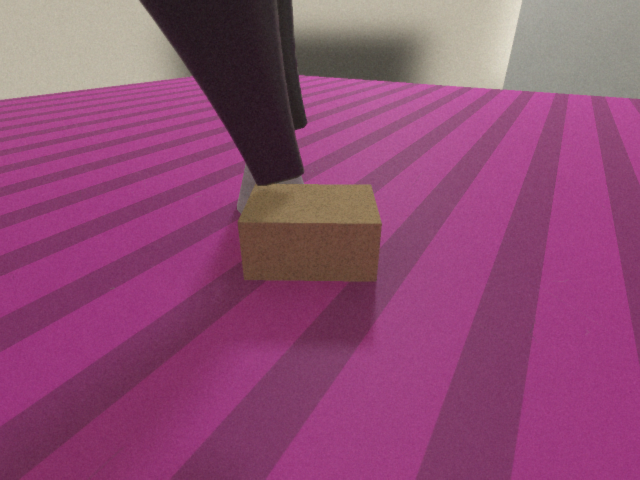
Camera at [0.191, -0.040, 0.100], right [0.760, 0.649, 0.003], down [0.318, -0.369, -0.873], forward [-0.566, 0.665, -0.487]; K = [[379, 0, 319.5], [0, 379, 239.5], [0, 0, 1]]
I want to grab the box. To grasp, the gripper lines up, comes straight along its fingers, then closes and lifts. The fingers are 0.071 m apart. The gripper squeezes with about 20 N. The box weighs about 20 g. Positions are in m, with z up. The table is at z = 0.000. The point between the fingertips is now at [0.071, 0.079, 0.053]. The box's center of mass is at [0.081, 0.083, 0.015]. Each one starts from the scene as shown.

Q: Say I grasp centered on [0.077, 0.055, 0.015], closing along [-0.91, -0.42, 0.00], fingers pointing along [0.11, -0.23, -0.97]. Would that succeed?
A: No

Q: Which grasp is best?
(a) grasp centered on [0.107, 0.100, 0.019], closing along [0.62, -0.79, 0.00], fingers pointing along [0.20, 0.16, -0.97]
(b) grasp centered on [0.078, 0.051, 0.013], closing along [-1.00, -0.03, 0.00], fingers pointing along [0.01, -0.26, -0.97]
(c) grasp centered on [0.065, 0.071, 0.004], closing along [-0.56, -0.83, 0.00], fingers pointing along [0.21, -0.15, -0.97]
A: (a)

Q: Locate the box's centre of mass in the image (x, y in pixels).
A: [311, 229]
